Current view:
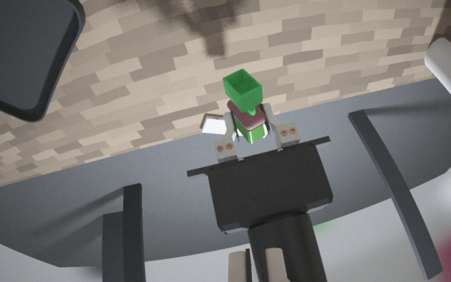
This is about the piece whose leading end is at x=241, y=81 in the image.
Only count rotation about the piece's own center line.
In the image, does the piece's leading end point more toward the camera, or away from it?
toward

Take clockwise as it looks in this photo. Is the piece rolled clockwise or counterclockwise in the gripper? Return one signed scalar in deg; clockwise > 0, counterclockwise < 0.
-19
